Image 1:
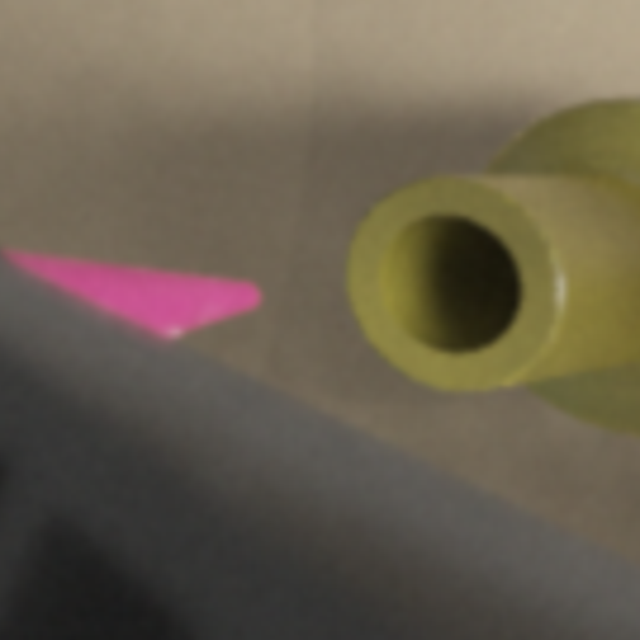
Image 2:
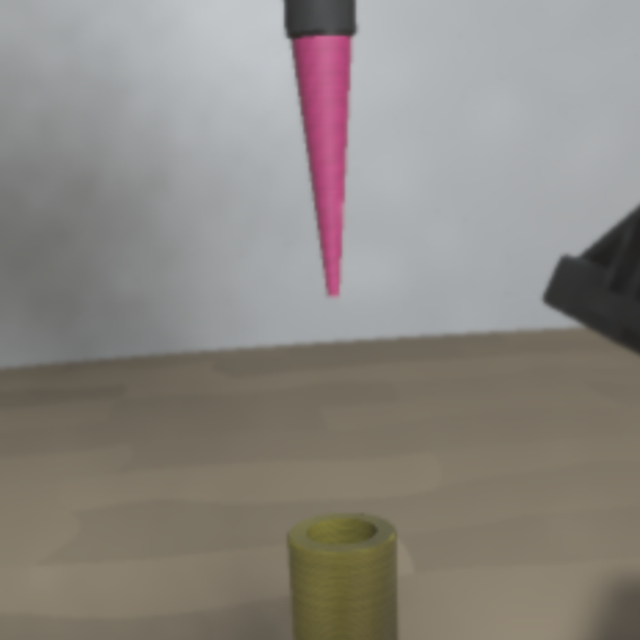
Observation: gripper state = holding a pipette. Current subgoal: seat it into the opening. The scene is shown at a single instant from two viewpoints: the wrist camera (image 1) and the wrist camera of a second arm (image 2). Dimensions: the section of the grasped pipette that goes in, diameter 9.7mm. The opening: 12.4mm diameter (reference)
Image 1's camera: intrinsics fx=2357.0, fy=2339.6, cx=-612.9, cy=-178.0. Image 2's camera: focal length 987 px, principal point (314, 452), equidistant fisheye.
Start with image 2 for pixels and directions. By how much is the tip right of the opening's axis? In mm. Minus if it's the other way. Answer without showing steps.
0
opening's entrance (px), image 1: (450, 283)
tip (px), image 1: (246, 295)
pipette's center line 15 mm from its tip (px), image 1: (155, 303)
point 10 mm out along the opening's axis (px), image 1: (406, 287)
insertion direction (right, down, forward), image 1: [0.69, 0.10, 0.71]
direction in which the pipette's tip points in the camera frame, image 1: [0.69, 0.10, 0.71]
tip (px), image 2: (333, 295)
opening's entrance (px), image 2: (341, 531)
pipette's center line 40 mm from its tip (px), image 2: (321, 48)
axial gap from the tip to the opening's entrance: 40 mm
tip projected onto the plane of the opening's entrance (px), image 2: (343, 529)
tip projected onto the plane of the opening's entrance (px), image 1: (443, 277)
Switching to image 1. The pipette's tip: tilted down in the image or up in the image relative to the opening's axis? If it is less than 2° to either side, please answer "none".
none
